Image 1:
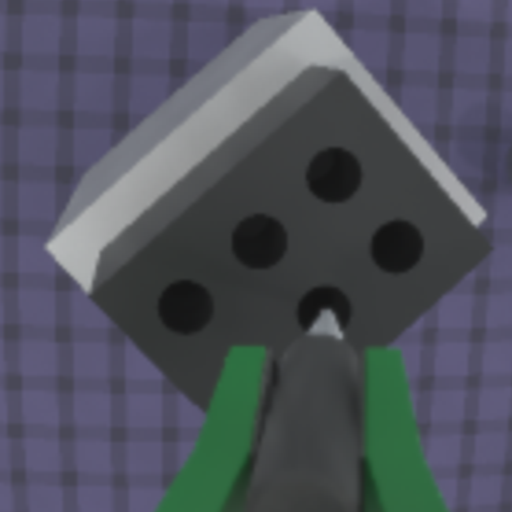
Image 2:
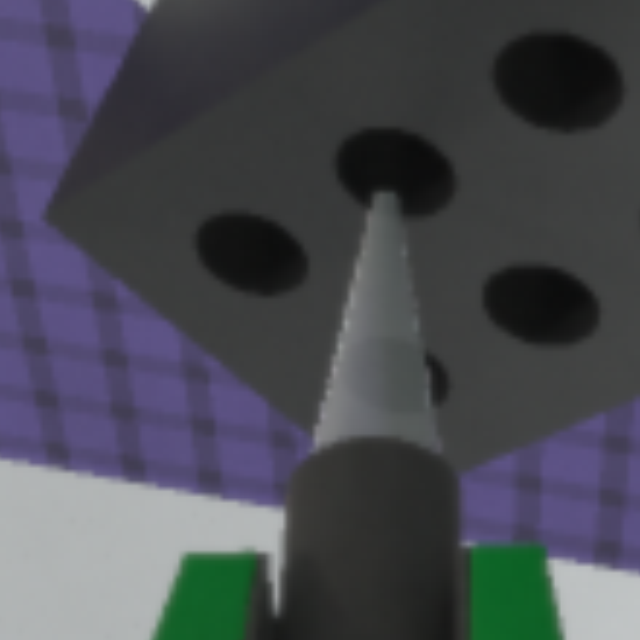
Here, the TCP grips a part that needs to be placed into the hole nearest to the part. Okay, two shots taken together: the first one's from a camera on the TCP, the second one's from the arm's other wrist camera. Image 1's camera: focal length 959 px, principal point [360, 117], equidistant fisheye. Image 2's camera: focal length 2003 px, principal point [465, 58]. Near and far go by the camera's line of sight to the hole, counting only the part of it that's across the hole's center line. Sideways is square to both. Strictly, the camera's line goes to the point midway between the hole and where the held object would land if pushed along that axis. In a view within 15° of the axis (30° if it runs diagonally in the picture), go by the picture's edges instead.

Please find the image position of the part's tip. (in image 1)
[327, 314]

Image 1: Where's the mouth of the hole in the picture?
[324, 312]

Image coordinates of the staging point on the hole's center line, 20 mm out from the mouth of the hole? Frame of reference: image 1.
[345, 345]

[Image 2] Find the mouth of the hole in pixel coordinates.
[395, 174]

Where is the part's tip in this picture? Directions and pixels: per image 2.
[385, 200]

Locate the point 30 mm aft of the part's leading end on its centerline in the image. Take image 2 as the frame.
[374, 504]

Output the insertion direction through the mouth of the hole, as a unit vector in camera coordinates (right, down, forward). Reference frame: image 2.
[0.21, -0.64, 0.74]

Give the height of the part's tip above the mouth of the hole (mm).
2.8 mm

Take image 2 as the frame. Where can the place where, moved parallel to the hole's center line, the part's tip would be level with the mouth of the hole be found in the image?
[394, 176]

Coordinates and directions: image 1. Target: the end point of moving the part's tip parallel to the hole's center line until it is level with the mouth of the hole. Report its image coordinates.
[324, 310]

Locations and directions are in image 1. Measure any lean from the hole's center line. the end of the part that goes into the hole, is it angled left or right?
right

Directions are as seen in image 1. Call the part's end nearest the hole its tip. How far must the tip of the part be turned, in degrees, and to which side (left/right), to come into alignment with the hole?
10.8 degrees, left
